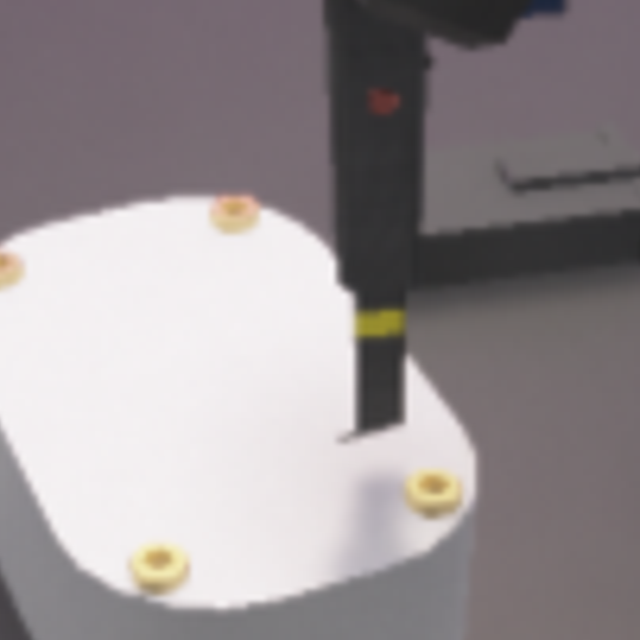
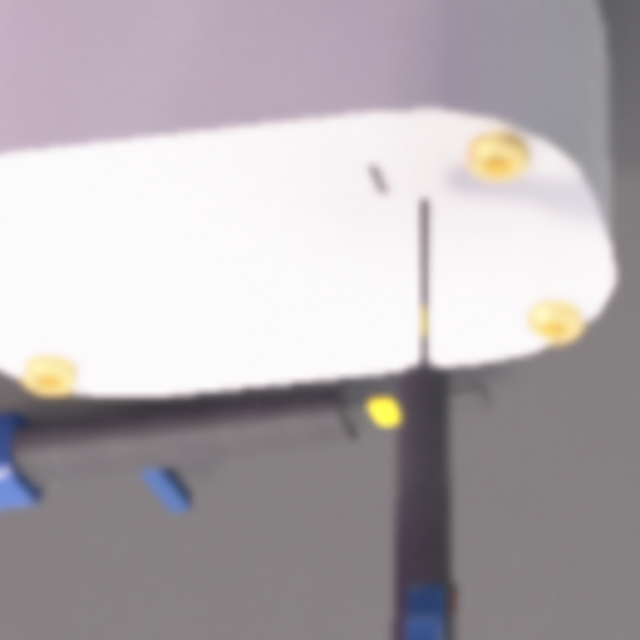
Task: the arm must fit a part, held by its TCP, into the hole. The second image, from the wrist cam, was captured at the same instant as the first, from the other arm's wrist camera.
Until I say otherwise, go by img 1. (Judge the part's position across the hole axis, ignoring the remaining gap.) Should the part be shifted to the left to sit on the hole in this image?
Yes

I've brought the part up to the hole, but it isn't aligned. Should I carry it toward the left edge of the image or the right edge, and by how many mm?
The left edge, 1 mm

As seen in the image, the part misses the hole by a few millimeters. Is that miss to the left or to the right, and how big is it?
To the right, 1 mm

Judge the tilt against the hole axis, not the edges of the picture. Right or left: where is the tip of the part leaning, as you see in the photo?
right

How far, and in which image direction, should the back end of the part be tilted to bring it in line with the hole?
2° to the right

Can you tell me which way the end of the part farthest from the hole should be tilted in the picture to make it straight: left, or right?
Right

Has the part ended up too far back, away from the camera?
No

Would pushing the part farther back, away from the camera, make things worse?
No

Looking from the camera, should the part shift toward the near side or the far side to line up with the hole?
Far side
